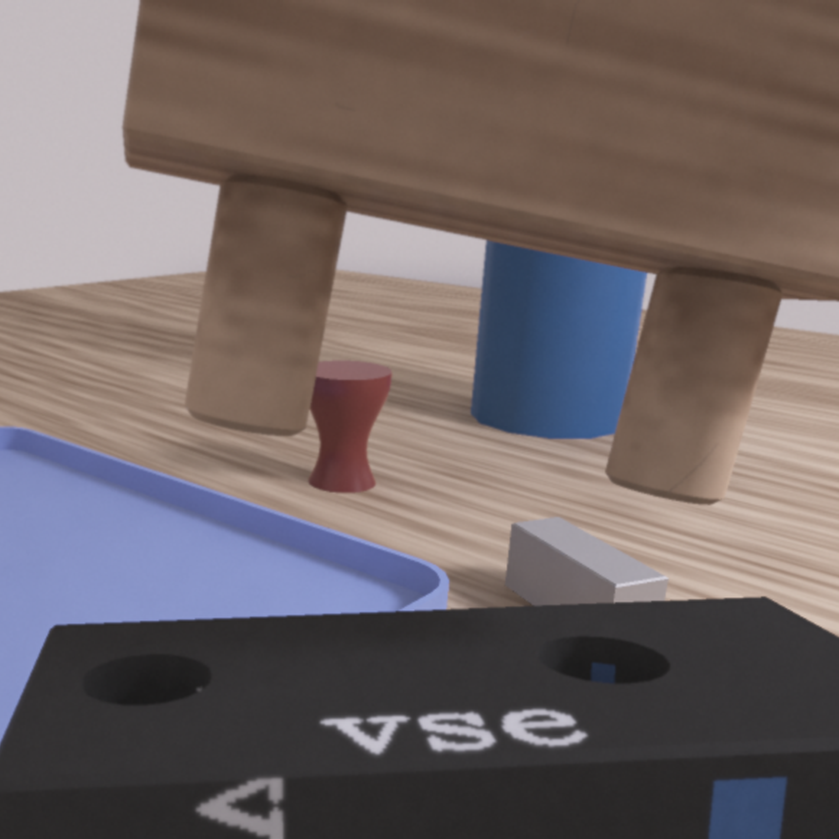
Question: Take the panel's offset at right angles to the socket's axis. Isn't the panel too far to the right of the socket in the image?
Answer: Yes
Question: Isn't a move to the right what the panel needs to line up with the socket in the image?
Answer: No
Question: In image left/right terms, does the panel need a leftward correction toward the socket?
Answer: Yes
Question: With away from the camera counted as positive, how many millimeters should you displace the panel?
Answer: -6.9 mm
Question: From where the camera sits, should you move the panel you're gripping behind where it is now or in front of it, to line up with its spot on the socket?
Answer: In front
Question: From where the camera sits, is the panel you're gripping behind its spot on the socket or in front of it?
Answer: Behind
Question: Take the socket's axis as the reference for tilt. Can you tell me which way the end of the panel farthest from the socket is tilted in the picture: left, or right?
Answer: Right
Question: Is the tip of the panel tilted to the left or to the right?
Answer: The tip is tilted to the left.
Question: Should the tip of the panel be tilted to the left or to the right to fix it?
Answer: The tip should be tilted to the right.
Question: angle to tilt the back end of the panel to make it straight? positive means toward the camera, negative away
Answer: +3°
